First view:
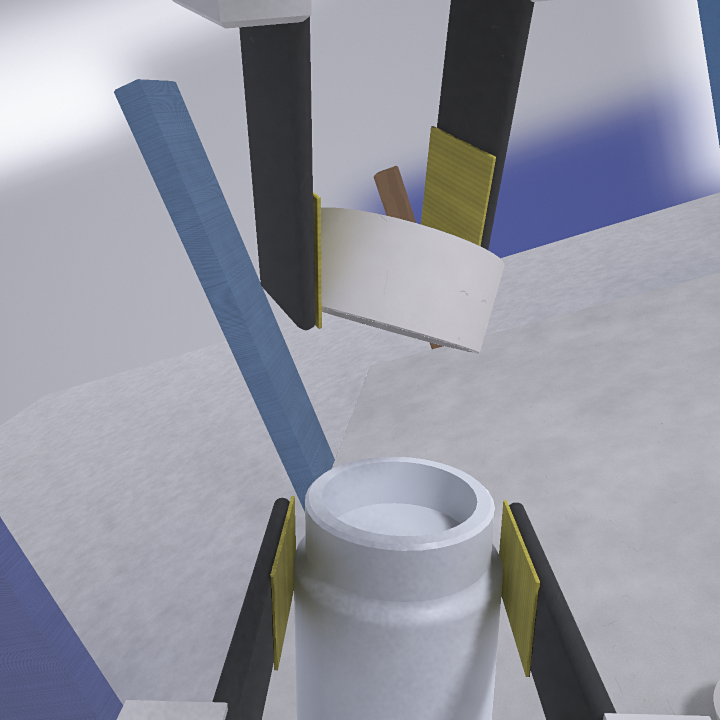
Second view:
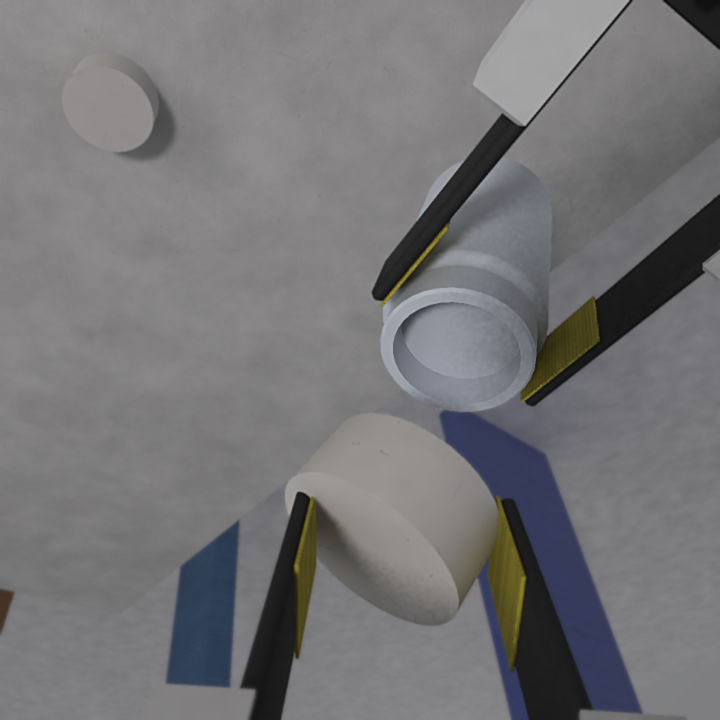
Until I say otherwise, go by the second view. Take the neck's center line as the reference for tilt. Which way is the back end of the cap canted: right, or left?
It's canted left.

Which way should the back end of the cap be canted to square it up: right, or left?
It should be canted right.

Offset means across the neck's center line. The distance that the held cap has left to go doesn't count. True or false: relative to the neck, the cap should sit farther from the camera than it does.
False

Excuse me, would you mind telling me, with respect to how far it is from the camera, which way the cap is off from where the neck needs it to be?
Too far from the camera

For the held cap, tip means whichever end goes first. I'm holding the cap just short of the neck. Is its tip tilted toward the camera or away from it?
Toward the camera.

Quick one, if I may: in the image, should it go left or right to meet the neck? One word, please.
right

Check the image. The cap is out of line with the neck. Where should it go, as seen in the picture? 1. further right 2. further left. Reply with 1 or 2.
1

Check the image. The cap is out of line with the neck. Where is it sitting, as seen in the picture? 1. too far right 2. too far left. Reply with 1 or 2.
2
